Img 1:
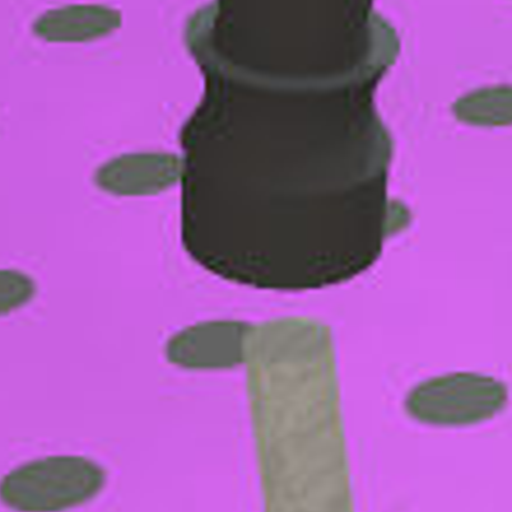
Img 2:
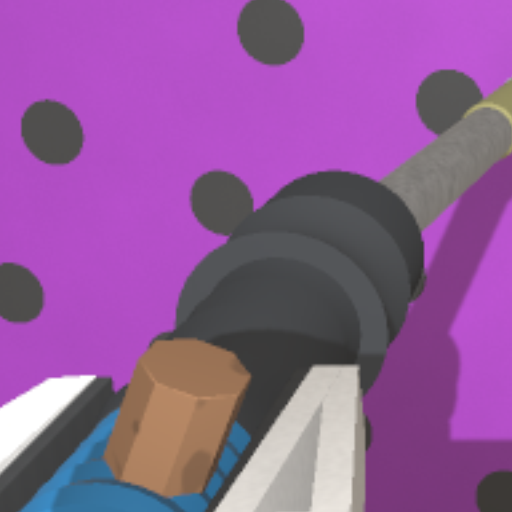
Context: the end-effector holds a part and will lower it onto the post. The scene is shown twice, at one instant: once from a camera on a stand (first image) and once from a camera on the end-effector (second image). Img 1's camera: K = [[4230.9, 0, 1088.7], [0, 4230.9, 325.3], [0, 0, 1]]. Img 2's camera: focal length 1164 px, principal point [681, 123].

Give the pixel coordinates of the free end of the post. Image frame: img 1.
[286, 339]

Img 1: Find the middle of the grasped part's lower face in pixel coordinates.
[282, 239]

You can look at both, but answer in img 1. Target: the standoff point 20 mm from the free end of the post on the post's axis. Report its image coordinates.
[264, 169]

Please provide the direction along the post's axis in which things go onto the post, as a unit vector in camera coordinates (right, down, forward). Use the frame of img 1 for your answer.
[0.02, 0.86, 0.51]

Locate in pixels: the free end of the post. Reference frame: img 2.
[371, 231]

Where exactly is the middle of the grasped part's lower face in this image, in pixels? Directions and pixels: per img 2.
[339, 251]

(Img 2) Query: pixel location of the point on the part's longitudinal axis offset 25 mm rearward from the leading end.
[277, 338]

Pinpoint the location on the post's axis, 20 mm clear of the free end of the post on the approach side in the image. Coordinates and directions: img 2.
[304, 287]

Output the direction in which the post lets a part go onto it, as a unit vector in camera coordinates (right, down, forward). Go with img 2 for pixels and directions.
[0.13, -0.23, 0.96]

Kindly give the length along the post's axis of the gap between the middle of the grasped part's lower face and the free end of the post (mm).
11.2

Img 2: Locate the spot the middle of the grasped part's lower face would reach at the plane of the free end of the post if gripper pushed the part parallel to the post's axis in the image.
[375, 222]

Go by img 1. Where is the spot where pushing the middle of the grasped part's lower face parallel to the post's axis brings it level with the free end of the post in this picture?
[294, 333]

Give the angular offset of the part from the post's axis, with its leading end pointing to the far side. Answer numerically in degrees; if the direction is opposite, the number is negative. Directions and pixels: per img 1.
+3

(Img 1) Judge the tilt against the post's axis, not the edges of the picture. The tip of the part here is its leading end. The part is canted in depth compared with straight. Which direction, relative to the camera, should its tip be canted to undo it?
Toward the camera

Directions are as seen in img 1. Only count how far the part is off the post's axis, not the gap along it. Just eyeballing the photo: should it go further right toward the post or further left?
It should go further left.

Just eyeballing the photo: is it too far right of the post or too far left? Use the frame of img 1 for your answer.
It's too far right.

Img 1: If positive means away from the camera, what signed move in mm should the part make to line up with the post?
-1.1 mm

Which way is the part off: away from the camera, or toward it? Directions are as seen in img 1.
away

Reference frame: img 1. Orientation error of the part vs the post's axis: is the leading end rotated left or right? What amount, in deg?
9° left

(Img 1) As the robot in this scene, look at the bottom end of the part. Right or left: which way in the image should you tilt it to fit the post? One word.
right
